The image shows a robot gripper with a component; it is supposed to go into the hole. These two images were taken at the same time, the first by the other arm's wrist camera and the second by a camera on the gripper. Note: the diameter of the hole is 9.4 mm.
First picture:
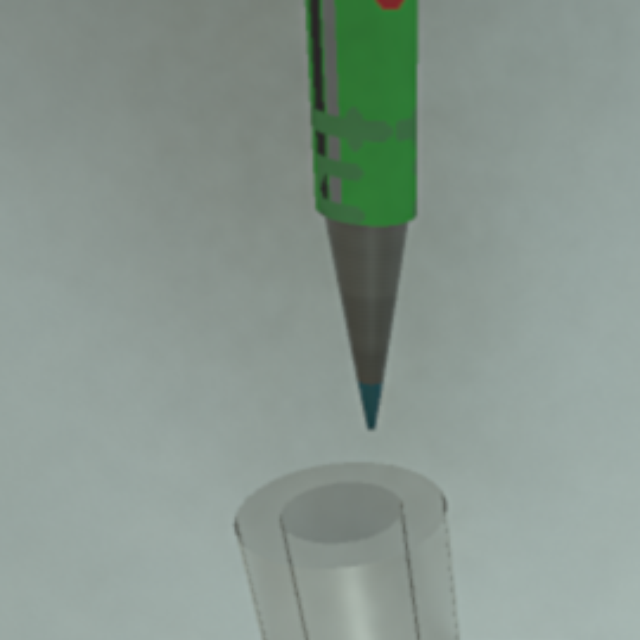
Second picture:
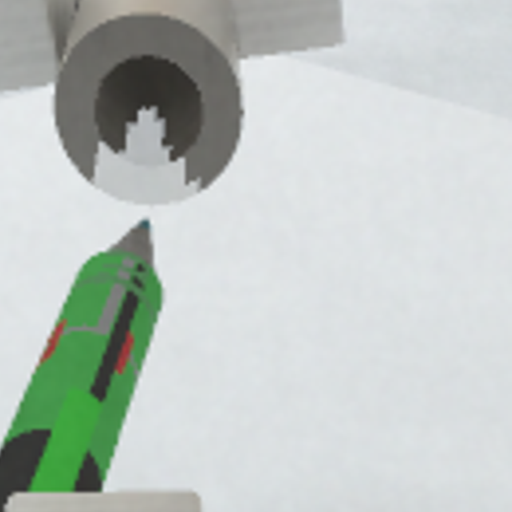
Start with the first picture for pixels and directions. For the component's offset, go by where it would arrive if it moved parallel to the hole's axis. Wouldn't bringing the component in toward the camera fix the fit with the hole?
Yes
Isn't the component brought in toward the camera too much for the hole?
No
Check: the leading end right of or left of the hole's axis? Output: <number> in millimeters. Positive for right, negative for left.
3.3
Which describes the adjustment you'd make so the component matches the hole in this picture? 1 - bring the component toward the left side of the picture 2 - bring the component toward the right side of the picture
1
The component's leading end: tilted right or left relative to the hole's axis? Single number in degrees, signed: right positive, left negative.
-6
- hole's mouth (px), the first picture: (341, 511)
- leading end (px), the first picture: (371, 428)
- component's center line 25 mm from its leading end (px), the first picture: (363, 71)
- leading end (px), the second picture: (146, 221)
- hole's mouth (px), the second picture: (148, 112)
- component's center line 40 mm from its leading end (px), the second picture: (69, 422)
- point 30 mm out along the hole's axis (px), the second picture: (137, 221)
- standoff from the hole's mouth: 2.7 mm
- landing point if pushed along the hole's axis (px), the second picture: (147, 211)
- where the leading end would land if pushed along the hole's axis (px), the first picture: (375, 459)
